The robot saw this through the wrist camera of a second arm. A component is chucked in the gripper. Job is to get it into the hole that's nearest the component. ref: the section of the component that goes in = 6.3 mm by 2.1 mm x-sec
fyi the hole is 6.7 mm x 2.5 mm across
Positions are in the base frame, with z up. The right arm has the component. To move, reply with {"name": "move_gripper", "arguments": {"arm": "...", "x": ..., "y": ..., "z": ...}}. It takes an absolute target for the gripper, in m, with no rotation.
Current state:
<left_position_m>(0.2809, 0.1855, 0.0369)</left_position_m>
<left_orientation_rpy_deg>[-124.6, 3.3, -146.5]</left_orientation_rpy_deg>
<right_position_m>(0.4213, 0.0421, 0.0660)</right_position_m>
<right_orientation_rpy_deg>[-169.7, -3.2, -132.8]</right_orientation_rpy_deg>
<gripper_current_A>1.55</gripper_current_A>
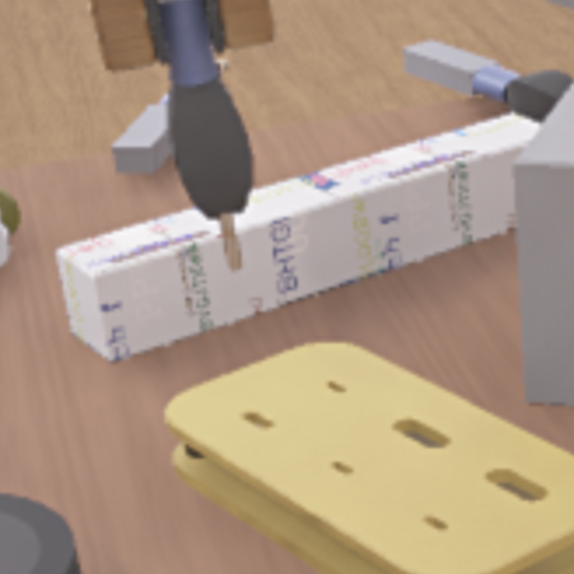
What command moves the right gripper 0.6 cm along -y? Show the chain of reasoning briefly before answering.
Now at (0.4213, 0.0421, 0.0660)
Move by (0.0000, -0.0060, 0.0000)
x: 0.4213 + 0.0000 = 0.4213
y: 0.0421 - 0.0060 = 0.0361
z: 0.0660 + 0.0000 = 0.0660
So: {"name": "move_gripper", "arguments": {"arm": "right", "x": 0.4213, "y": 0.0361, "z": 0.0660}}
